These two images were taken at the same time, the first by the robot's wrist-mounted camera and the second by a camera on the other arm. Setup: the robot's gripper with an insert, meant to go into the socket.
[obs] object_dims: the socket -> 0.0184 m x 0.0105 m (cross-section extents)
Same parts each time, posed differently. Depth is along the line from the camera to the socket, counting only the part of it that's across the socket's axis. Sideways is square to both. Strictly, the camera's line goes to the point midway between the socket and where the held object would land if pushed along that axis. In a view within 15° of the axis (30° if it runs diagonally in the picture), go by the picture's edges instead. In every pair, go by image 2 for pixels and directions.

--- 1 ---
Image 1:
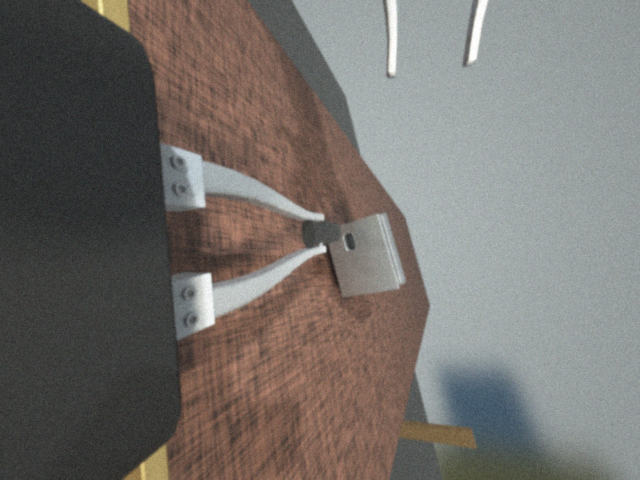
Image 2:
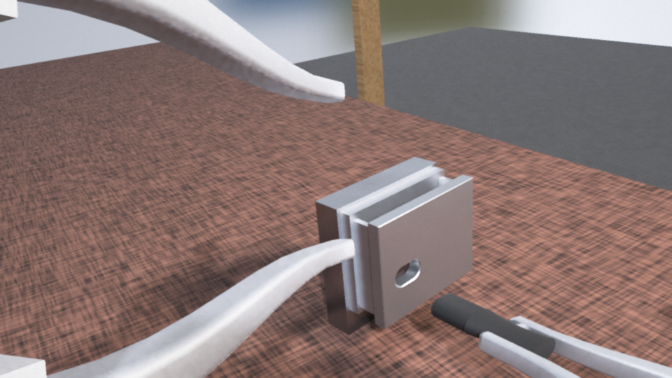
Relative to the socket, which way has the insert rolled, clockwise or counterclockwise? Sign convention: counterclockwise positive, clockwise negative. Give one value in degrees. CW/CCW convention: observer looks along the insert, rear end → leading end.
-13
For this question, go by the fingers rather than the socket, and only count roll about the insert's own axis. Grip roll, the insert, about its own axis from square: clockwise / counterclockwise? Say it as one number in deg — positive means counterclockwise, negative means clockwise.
0
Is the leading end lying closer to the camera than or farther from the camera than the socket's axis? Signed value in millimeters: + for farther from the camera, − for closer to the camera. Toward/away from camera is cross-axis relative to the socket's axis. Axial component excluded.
-8.4
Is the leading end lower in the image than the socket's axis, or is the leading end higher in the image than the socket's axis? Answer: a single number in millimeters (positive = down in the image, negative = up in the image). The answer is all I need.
6.5
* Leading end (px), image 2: (442, 304)

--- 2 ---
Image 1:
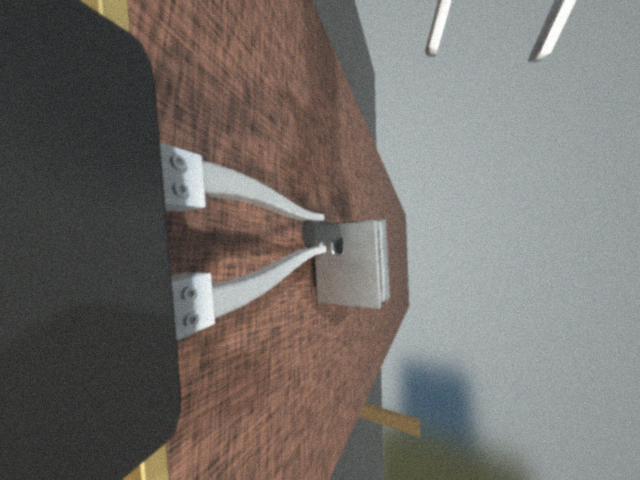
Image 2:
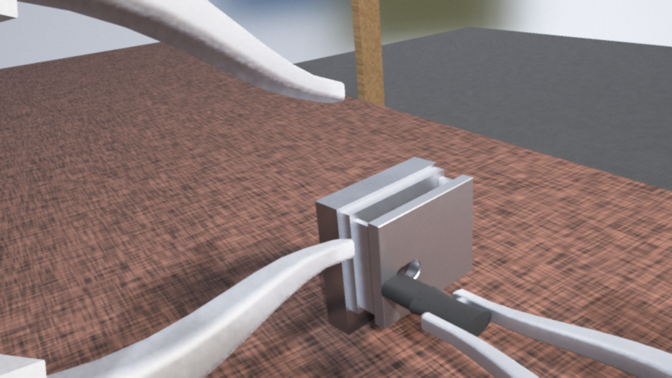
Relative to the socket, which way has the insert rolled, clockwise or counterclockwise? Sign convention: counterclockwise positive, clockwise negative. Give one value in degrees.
0
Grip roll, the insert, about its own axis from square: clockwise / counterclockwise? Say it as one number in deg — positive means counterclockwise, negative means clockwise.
0
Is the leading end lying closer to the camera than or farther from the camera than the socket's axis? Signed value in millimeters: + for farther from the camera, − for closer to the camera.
-8.1
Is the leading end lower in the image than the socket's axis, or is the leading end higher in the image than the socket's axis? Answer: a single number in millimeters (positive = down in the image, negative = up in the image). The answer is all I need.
8.3
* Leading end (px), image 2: (392, 284)

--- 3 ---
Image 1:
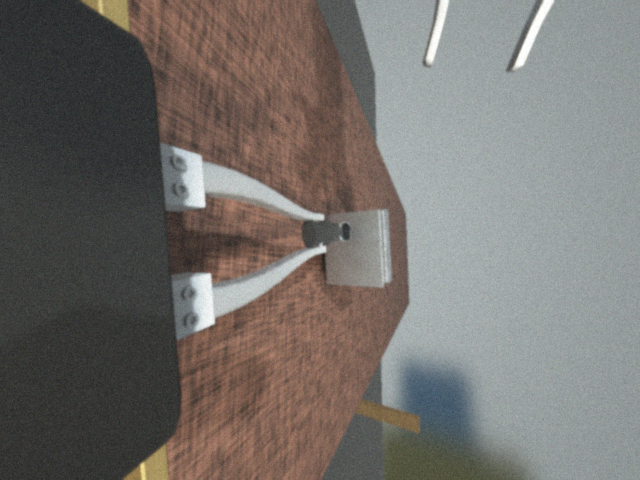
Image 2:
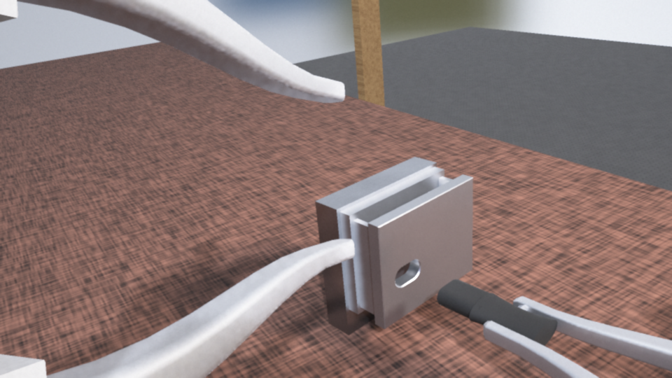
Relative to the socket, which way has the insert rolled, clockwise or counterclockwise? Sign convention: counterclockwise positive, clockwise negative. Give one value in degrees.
0
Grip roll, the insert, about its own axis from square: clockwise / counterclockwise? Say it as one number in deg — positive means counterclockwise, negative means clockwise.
0
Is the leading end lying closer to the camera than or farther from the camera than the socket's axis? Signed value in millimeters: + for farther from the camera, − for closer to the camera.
0.0
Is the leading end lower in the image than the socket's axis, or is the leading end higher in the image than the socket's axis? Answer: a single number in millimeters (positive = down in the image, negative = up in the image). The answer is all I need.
0.0
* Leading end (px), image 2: (447, 291)
